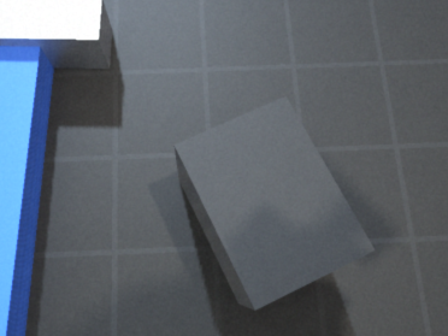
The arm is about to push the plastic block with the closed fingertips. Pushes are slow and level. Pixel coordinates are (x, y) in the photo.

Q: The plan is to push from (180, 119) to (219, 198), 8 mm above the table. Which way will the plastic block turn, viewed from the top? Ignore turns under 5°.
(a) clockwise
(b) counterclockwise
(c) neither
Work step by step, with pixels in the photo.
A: In the photo, it goes mostly down.
The center of mass is at (260, 208). Projected to the push's height, it's at (254, 215).
The push's line passes left of the center of mass.
Pushing down, left of the center of mass, turns it counterclockwise.
Answer: b
